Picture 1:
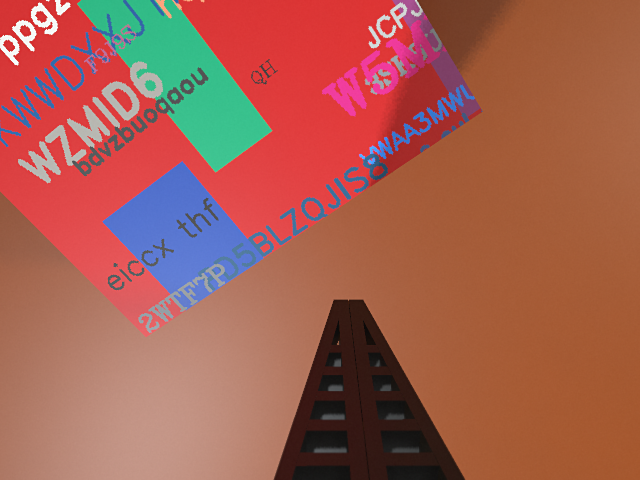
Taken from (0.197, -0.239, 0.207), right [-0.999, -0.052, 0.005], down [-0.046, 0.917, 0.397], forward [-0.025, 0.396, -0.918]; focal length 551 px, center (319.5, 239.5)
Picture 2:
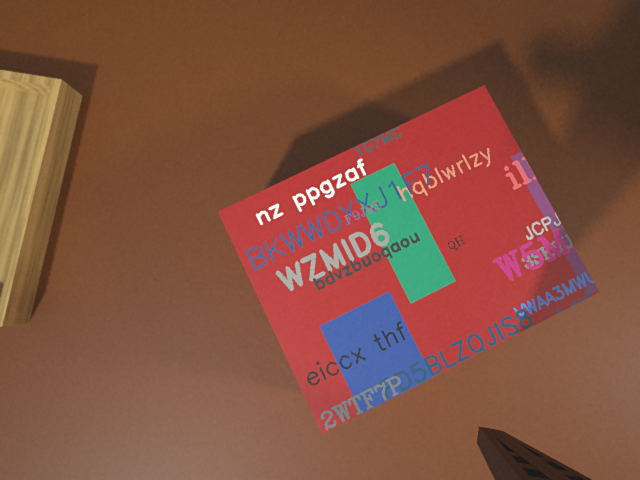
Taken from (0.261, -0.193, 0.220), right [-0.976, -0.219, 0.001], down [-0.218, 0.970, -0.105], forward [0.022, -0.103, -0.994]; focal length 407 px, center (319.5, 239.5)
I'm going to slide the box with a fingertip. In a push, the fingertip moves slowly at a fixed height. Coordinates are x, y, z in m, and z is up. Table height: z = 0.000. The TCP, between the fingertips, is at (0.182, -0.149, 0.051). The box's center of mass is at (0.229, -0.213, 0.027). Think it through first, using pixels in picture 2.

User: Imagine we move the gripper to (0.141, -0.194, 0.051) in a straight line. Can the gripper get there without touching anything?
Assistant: Path of the gripper's tip: (489, 436) to (609, 347)
Height above the table: 0.051 m to 0.051 m
Nothing is in the way.
Answer: Yes.
